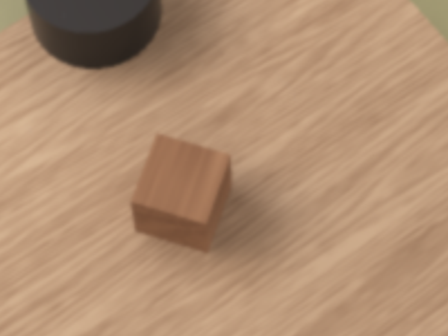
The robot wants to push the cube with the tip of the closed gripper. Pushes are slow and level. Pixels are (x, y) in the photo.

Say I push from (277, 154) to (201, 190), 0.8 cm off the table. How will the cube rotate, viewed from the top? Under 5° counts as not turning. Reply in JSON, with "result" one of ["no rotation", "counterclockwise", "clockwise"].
{"result": "no rotation"}
